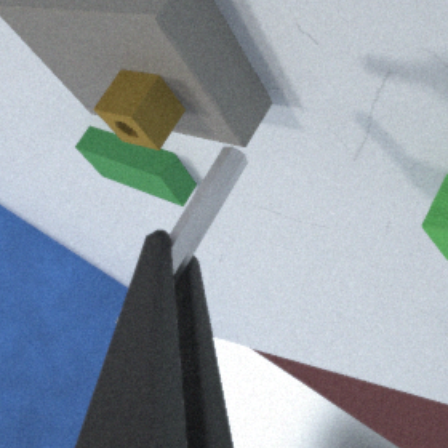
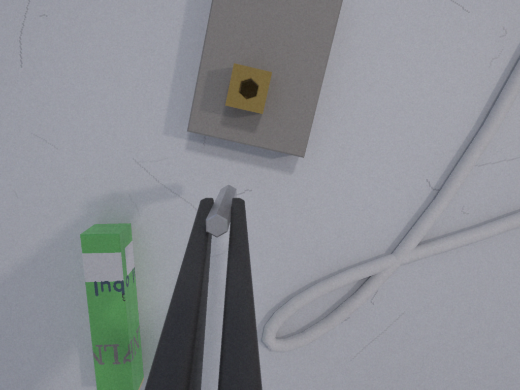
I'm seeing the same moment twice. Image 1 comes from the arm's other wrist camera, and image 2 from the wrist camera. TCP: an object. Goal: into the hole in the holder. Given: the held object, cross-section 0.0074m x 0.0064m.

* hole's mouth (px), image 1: (126, 129)
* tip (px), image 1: (236, 153)
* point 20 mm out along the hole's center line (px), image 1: (89, 185)
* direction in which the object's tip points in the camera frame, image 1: [0.49, -0.83, 0.27]
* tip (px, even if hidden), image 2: (228, 193)
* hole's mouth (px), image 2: (248, 88)
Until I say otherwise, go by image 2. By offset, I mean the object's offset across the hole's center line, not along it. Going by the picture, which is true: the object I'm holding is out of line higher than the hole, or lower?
lower
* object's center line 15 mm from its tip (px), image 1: (206, 202)
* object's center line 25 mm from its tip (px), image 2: (223, 206)
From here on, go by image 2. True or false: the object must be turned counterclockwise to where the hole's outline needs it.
False
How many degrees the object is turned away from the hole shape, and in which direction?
13° counterclockwise
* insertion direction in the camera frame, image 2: [0.00, -0.20, 0.98]
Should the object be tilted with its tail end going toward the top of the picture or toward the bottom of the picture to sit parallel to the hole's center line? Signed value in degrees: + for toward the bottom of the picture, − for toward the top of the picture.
0
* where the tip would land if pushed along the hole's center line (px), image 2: (228, 193)
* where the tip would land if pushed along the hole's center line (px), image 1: (236, 153)
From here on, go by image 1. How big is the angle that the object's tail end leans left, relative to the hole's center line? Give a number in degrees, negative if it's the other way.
0
